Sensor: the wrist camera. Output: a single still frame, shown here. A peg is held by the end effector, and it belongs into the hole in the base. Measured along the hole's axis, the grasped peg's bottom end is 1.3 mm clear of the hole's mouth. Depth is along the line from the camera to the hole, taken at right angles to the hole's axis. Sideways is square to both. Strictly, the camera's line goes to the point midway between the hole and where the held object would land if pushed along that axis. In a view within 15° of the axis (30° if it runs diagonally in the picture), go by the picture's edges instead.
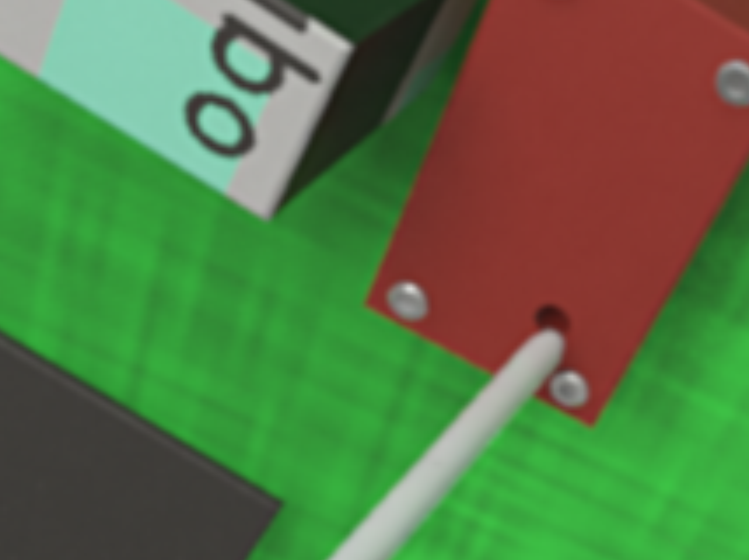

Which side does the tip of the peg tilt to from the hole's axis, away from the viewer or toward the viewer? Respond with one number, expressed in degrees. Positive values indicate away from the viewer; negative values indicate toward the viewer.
-8
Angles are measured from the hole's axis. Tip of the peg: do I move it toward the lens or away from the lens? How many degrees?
Away from the lens, 8°
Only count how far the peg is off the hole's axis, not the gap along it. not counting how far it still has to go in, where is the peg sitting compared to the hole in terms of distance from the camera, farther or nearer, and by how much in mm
farther, 2 mm
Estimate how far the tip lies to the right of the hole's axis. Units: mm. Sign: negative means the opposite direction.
2
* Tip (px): [552, 341]
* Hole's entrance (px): [552, 321]
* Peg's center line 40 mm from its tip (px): [390, 526]
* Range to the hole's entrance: 18.8 cm
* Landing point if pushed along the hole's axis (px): [555, 337]
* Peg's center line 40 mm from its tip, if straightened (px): [437, 517]
